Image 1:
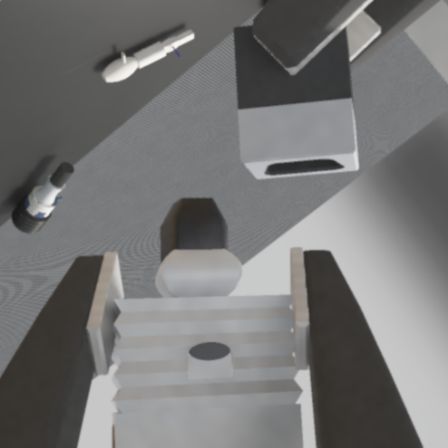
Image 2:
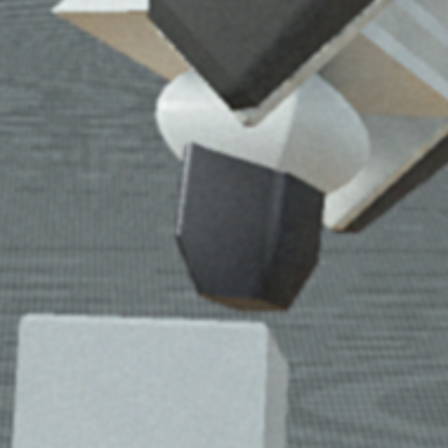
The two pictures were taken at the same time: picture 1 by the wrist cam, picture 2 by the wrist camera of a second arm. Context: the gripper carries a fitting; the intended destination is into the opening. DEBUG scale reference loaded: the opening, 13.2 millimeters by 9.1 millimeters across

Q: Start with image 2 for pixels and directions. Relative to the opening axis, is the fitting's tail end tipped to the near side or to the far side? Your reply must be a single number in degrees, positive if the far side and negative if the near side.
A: -1
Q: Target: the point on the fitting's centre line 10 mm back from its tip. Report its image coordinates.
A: (261, 170)
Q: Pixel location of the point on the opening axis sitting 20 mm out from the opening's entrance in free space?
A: (178, 32)
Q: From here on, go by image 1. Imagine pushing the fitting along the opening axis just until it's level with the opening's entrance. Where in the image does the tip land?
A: (194, 172)
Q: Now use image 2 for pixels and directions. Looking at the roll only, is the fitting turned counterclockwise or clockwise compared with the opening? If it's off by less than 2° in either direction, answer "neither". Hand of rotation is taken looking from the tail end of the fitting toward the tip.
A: clockwise
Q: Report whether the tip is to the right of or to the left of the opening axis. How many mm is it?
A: 5.5 mm right
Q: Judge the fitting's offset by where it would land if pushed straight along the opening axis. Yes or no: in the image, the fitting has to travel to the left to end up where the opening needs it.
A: Yes
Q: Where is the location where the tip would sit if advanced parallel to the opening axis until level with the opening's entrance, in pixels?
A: (242, 373)
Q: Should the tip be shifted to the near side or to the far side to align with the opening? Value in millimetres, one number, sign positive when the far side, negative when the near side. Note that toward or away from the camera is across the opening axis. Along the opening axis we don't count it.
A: -17.9
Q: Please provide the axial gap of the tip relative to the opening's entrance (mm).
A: 5.1
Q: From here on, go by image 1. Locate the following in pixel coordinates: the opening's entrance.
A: (302, 167)
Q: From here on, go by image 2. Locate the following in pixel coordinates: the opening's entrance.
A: (163, 338)
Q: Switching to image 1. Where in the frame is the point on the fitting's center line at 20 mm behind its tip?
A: (199, 318)
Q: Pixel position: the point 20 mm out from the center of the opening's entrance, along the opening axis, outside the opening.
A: (310, 282)
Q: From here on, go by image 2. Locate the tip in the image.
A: (246, 304)
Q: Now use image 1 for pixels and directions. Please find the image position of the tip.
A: (195, 201)
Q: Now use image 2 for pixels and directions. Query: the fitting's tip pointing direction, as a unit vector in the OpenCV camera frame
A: [-0.11, 0.99, -0.06]
